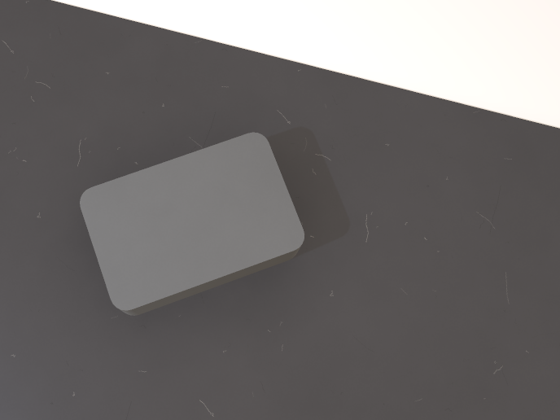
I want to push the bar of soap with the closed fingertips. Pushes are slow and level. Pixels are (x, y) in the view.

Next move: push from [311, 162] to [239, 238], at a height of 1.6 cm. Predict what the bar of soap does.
It slides, and turns clockwise by about 20° (seen from above).
